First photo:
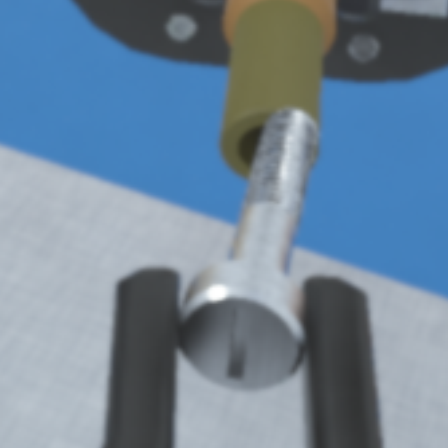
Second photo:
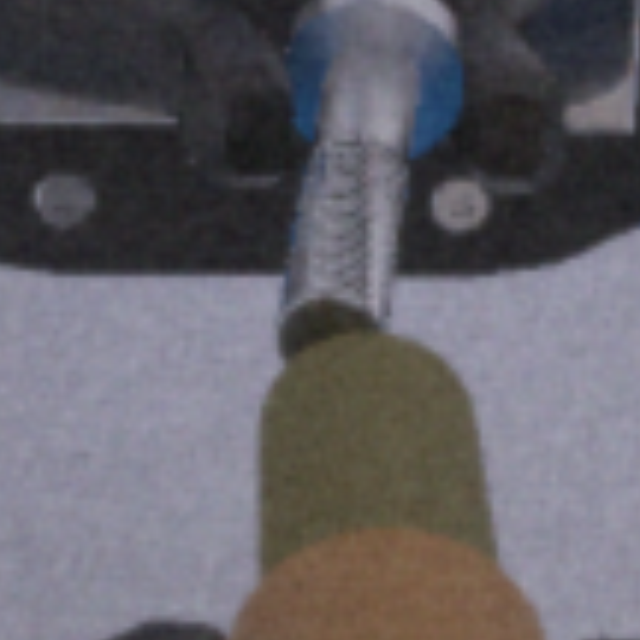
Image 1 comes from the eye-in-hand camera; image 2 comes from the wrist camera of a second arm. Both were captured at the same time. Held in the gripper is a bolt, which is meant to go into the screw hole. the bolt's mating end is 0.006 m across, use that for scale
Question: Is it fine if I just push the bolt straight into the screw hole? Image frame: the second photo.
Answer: Not yet. Swing the bolt's rear end 6° left and 6° farther from the camera, pivoting on its leading end. Shift the bolt 0.17 cm right and 0.44 cm farther from the camera. Then guide it straight in.
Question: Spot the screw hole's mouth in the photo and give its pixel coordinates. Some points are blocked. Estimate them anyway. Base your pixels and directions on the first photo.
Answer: [268, 149]
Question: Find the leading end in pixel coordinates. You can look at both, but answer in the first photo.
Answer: [291, 130]
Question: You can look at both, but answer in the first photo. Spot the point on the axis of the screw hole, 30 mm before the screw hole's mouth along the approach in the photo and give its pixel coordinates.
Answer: [251, 352]
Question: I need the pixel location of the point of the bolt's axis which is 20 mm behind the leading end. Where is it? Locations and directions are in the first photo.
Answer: [265, 235]
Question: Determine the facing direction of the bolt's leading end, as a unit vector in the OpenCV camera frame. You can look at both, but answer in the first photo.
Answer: [0.20, -0.43, 0.88]
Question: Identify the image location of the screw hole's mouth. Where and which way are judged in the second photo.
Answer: [367, 428]
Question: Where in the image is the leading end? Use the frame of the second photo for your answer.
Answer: [329, 342]
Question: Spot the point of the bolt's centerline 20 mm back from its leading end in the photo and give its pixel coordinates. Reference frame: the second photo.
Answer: [357, 168]
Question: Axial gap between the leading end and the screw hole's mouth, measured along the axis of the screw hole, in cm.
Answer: 0.14 cm
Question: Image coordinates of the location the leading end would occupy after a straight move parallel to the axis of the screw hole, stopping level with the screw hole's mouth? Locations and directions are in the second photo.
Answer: [329, 353]
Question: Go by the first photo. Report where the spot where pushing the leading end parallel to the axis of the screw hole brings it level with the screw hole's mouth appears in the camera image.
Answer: [291, 122]
